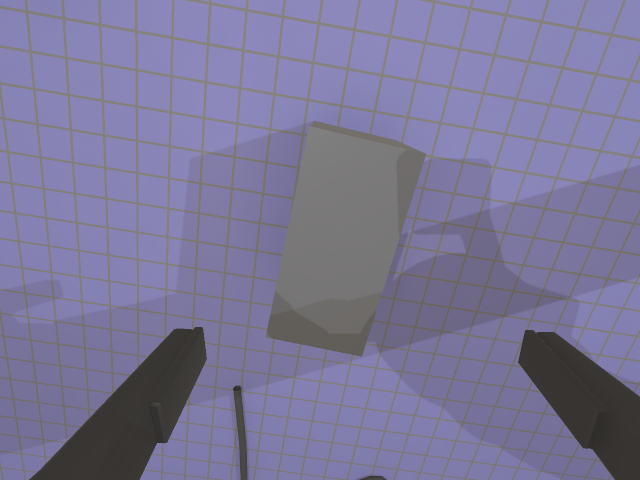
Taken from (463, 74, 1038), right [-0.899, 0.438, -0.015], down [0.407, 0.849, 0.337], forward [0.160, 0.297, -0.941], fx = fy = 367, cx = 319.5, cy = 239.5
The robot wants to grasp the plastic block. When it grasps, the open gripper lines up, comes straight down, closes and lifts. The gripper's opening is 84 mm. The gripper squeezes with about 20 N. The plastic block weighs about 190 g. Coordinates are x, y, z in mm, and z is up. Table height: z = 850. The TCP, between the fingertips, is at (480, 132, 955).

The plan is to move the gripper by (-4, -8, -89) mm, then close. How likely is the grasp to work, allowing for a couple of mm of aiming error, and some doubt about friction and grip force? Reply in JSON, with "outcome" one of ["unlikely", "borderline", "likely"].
{"outcome": "likely"}
